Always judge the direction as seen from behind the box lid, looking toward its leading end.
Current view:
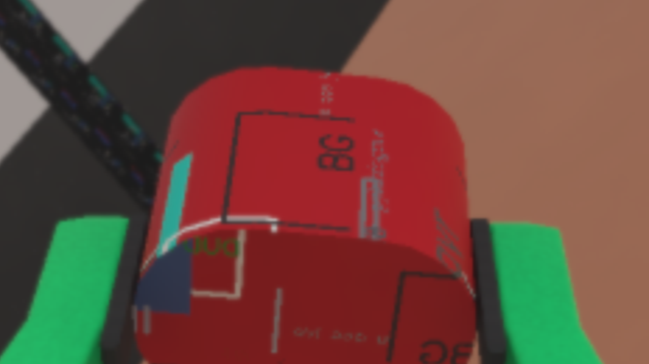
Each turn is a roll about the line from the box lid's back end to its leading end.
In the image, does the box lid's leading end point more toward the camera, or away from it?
Away

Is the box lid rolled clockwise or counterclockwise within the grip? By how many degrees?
Clockwise, 5°

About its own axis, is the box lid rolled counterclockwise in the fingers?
No
